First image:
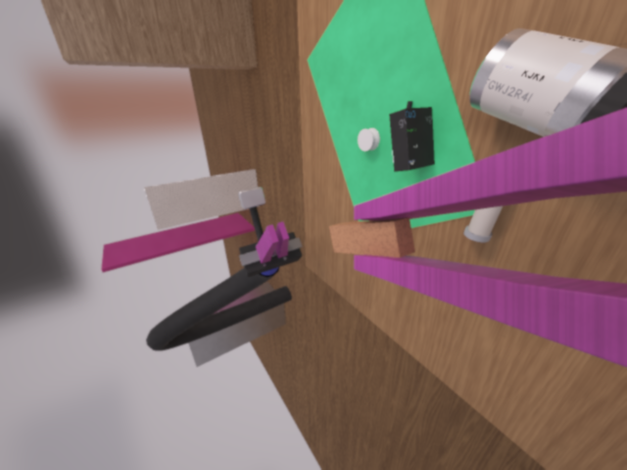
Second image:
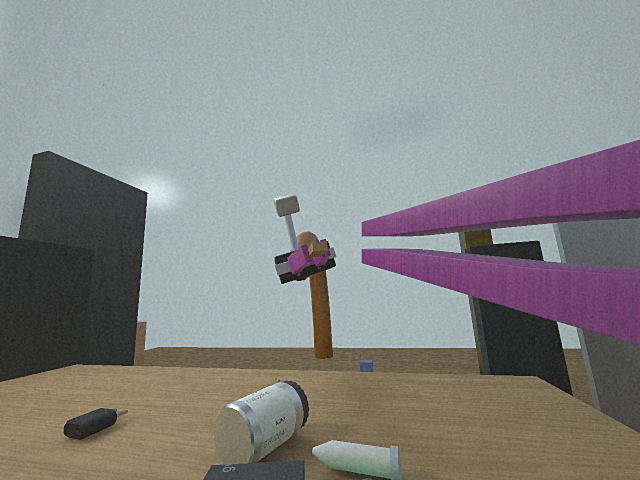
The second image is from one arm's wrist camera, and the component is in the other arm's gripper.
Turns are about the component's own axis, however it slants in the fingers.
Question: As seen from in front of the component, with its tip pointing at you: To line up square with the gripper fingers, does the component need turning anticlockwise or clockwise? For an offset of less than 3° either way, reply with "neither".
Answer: Anticlockwise
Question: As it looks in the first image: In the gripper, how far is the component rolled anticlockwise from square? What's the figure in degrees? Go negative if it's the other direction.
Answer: 13
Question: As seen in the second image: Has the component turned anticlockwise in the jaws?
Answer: No
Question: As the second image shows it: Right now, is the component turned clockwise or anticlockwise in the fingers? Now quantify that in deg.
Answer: Clockwise, 13°
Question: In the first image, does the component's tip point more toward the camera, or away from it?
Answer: Away
